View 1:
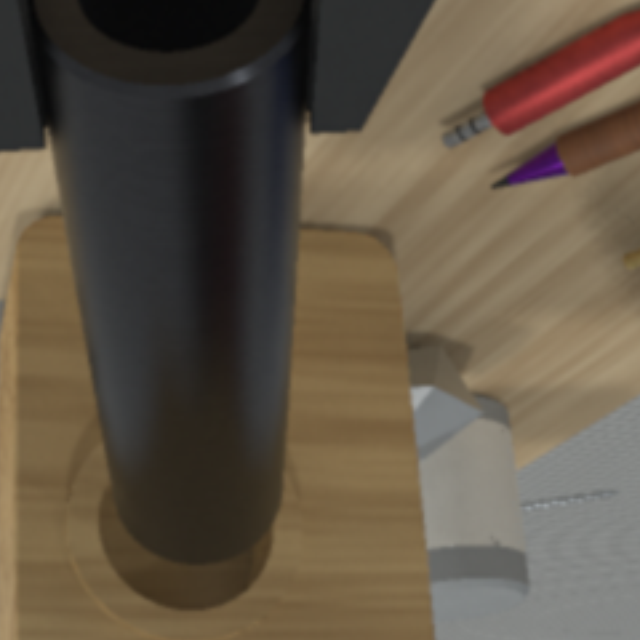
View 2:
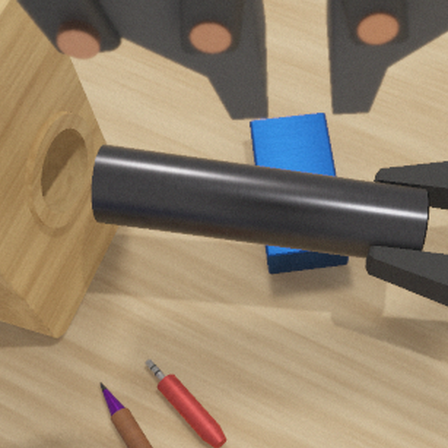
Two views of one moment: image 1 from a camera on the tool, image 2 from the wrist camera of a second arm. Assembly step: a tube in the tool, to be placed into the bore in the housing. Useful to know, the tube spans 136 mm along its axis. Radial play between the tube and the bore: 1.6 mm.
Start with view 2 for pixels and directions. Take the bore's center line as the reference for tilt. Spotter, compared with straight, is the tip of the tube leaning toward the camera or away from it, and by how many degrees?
Toward the camera, 12°
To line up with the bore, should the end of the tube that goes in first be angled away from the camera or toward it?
away
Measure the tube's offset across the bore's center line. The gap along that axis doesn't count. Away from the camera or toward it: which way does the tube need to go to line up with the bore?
toward
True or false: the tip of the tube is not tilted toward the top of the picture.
True
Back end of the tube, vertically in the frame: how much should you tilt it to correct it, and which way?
8°, down
